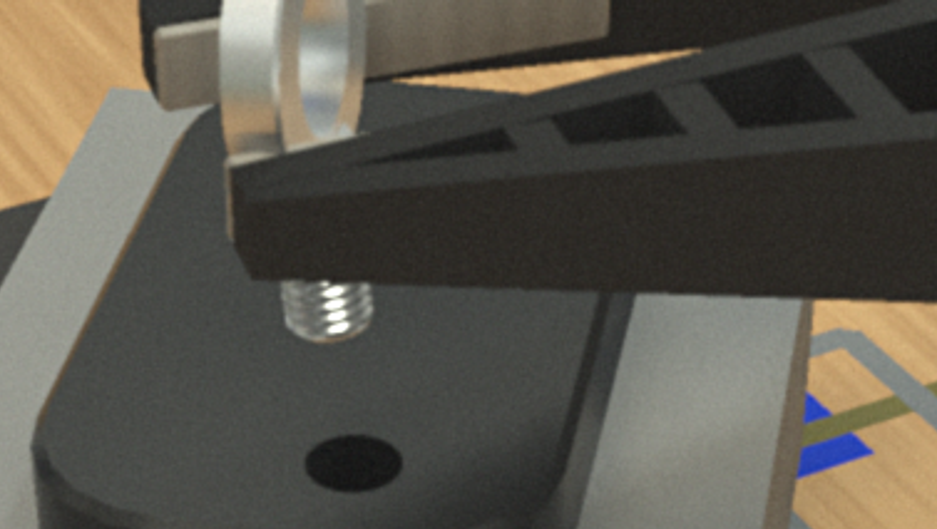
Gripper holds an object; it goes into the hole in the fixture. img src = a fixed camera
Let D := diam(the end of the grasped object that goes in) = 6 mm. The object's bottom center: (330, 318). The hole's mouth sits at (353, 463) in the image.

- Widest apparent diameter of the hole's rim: 99 px
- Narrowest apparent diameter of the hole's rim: 58 px
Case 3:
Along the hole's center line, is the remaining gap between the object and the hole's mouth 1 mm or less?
No
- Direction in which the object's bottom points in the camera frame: [0.10, 0.76, 0.64]
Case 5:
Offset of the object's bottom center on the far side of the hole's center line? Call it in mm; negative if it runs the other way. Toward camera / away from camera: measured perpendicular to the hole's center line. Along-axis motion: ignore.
2
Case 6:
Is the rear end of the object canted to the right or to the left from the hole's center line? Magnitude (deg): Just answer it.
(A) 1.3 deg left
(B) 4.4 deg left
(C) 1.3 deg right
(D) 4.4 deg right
B
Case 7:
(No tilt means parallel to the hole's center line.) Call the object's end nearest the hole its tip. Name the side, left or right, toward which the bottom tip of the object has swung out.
right
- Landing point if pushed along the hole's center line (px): (334, 446)
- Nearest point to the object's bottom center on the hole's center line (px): (350, 334)
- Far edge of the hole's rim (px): (352, 434)
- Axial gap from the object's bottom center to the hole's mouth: 11 mm
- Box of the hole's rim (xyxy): [304, 434, 402, 493]
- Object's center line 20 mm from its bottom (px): (297, 54)
